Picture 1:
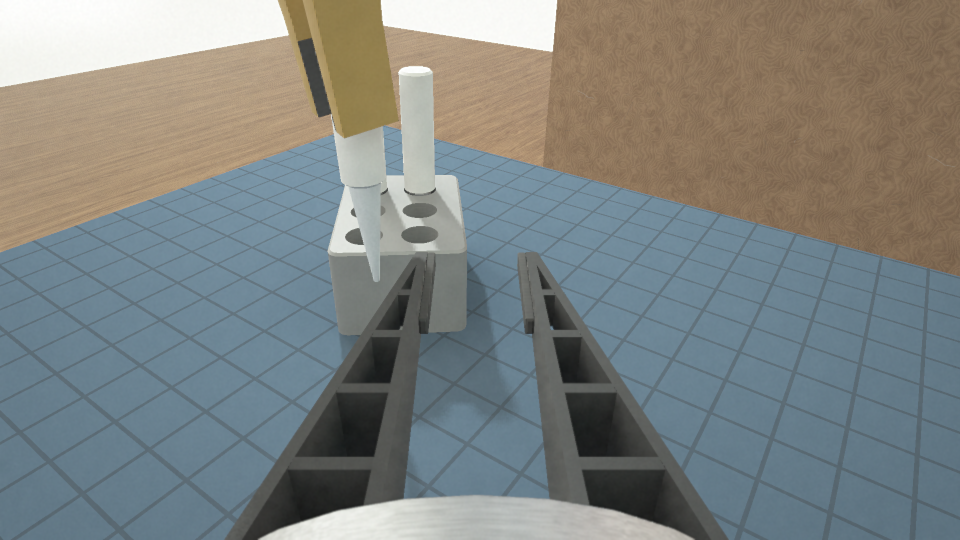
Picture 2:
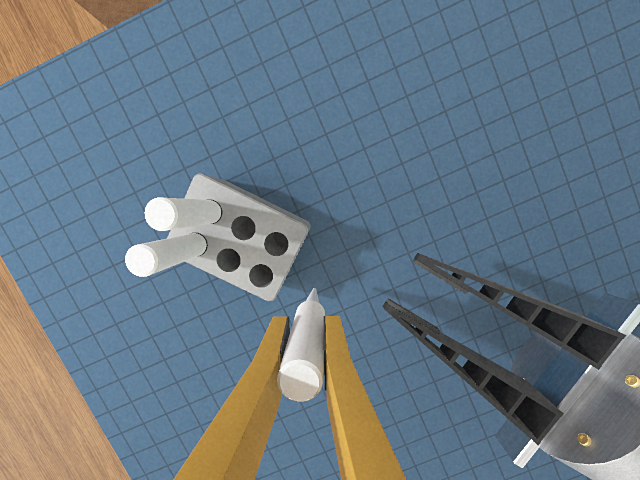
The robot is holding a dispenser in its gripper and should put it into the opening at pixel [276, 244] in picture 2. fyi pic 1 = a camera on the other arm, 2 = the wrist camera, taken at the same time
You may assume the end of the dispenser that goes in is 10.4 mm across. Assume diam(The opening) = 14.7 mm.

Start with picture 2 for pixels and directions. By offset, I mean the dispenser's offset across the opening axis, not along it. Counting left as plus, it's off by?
-23 mm

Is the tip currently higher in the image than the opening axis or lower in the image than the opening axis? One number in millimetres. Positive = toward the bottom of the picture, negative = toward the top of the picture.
28

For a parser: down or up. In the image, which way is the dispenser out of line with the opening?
down

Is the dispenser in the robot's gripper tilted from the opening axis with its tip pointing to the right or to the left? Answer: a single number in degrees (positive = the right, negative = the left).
1

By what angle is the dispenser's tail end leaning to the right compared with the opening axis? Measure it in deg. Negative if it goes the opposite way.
-1

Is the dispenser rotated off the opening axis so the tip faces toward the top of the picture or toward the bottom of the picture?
Up

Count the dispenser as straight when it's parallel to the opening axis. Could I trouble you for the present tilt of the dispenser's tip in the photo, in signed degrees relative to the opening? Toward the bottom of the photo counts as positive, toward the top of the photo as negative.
-2°

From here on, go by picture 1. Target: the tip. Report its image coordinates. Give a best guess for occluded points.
(376, 280)

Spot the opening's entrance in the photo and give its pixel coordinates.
(419, 234)

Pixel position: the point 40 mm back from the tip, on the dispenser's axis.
(362, 171)

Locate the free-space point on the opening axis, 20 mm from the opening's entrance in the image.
(418, 187)

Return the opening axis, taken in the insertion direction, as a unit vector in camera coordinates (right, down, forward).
[-0.02, 0.84, 0.54]

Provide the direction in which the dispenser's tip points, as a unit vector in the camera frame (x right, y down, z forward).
[0.02, 0.85, 0.53]

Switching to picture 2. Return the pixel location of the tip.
(314, 289)

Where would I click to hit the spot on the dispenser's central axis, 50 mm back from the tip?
(308, 325)

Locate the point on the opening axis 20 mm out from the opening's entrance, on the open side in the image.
(270, 249)

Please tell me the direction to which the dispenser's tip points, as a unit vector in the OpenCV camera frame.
[0.03, -0.14, 0.99]

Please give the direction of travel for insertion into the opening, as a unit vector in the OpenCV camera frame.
[0.01, -0.12, 0.99]

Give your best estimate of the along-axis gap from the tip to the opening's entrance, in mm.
0 mm

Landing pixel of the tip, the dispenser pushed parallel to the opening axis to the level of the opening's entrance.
(314, 289)

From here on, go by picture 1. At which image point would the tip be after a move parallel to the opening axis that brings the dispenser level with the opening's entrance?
(376, 280)
